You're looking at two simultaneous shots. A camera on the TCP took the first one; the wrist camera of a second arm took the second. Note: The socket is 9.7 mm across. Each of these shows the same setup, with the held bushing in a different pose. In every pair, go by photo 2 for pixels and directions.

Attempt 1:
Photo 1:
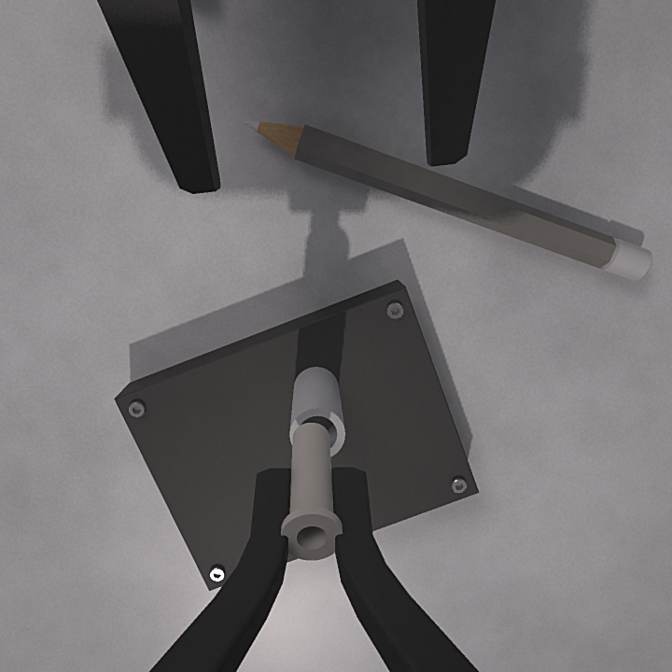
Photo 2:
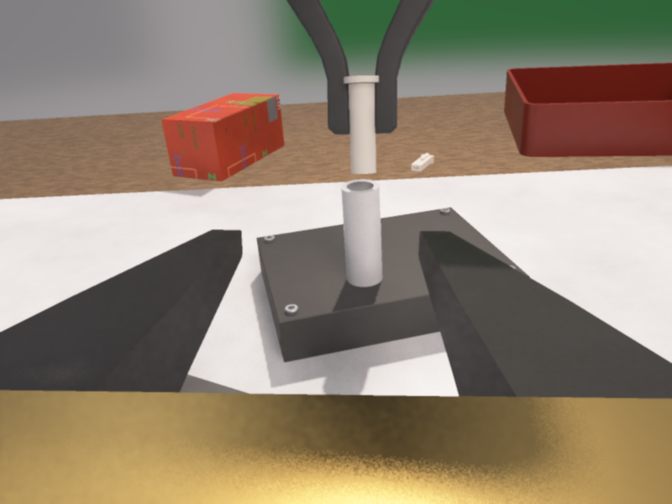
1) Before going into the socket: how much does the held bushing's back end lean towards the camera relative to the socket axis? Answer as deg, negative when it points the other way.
-13
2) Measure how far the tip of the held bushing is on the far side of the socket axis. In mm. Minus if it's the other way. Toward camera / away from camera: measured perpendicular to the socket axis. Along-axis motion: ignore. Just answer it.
-2
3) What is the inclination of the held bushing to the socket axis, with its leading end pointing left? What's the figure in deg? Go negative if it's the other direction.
1
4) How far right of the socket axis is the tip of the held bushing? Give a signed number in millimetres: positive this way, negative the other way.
1
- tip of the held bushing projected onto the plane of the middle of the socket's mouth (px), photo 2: (364, 187)
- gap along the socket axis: 5 mm

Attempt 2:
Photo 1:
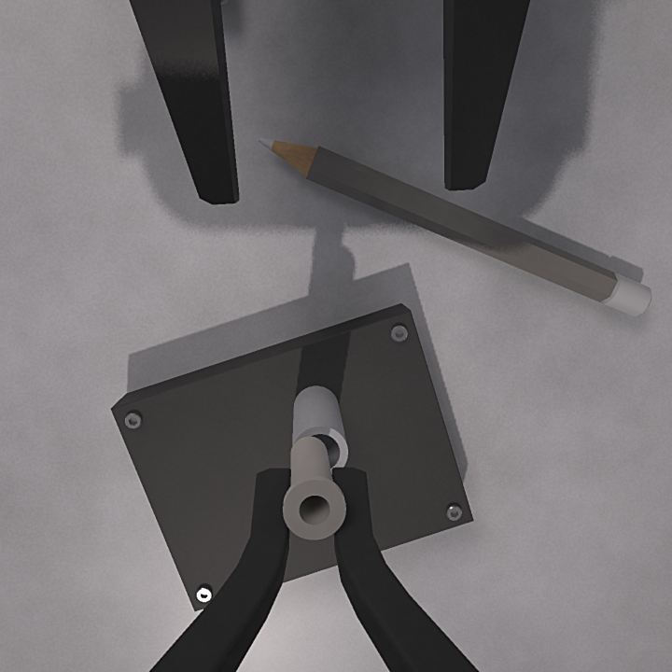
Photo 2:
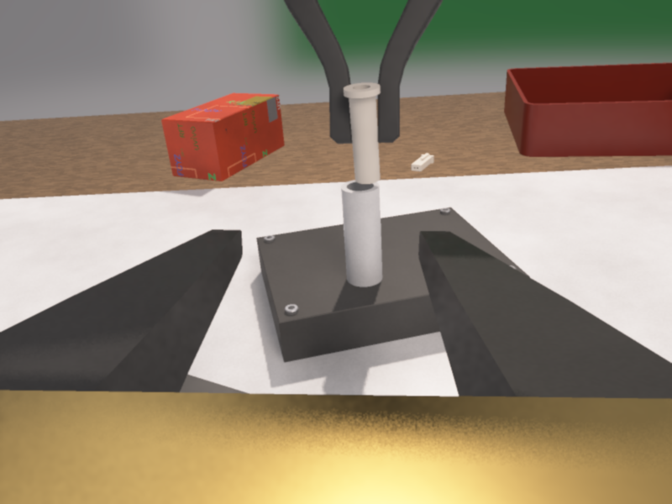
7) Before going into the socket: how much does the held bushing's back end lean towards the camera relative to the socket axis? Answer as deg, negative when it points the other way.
3
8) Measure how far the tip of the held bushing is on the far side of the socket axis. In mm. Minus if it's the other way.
-1
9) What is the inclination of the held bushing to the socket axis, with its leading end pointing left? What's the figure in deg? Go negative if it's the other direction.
-1
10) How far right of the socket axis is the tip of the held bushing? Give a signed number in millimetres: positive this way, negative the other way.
3
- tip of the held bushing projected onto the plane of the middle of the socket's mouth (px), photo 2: (367, 186)
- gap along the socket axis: 3 mm

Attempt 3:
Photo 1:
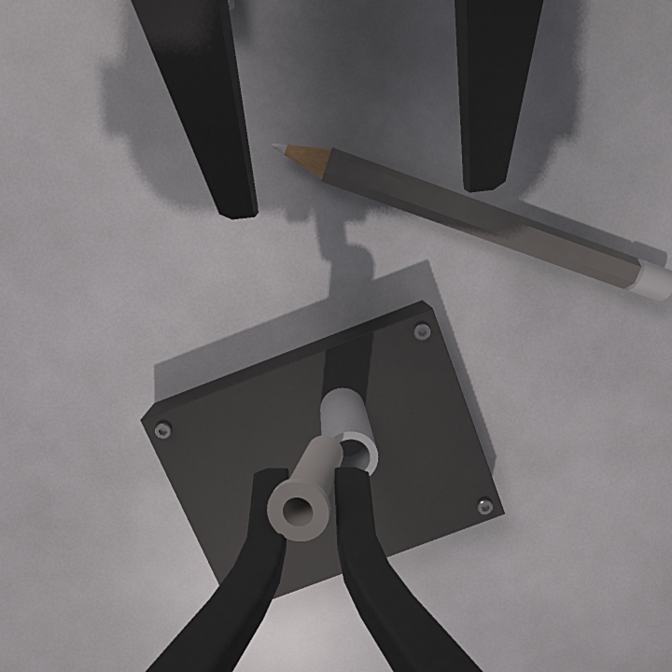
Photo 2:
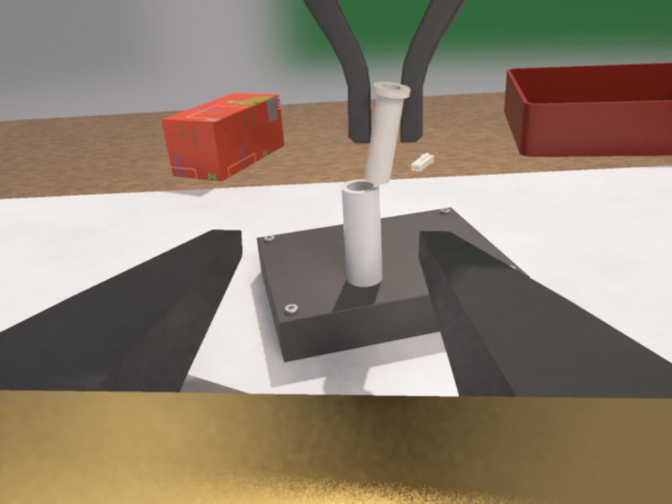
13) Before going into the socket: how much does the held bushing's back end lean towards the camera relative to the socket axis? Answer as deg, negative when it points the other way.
3
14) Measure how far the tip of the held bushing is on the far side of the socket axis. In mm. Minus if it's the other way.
-3
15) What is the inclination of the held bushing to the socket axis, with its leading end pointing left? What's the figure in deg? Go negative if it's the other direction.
10
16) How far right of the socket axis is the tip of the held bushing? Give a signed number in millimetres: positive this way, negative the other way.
6
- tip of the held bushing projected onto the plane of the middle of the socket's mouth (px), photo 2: (377, 188)
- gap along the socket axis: 3 mm

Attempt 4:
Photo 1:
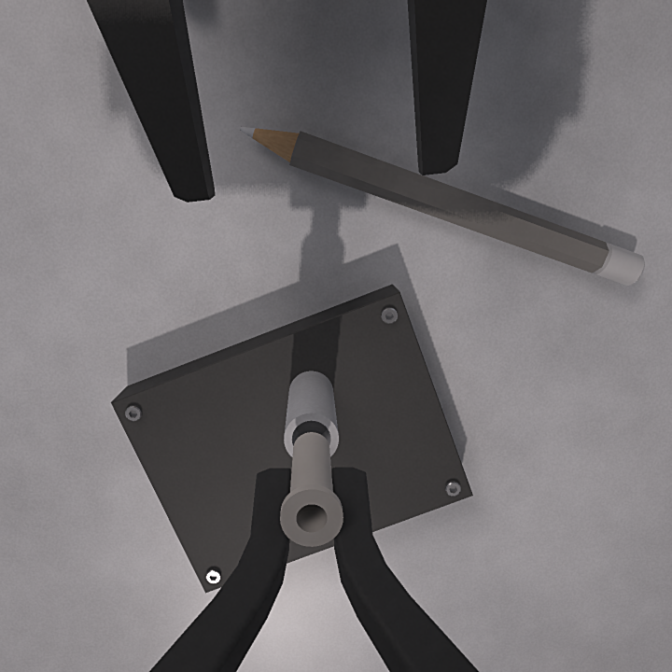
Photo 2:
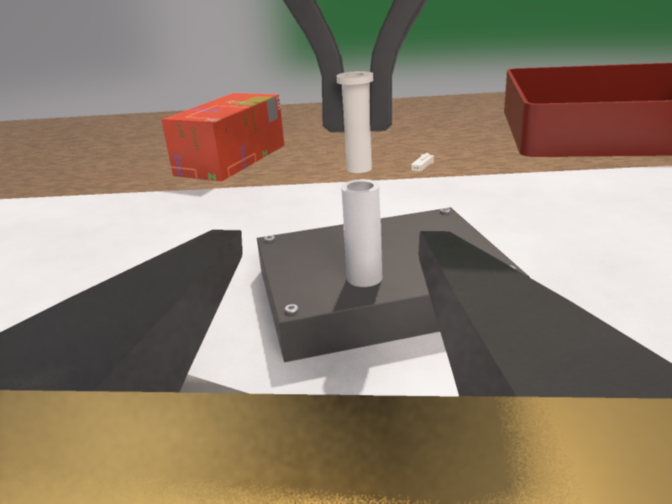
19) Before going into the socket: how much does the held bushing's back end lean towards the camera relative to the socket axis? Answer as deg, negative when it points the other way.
0
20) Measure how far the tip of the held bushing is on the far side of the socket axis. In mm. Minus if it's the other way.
0
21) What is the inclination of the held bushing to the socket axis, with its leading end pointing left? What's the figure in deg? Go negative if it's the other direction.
0
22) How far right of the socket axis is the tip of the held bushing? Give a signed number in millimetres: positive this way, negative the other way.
0
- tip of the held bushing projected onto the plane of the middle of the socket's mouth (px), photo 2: (360, 186)
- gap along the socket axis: 6 mm

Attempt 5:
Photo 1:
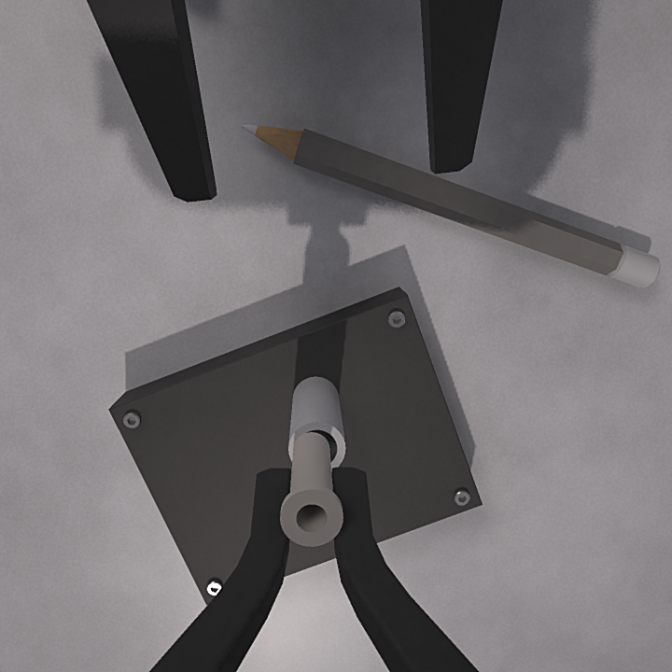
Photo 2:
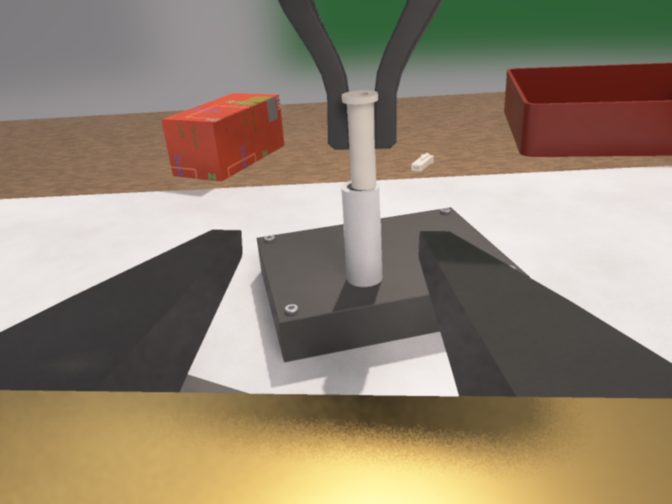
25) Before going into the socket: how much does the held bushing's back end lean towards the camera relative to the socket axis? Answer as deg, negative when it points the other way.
0
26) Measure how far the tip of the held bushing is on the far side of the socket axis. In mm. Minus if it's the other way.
0
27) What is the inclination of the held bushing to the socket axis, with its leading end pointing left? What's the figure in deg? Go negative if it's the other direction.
0
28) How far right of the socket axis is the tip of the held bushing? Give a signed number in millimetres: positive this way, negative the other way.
1
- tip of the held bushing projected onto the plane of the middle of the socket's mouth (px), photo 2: (363, 186)
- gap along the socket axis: 0 mm
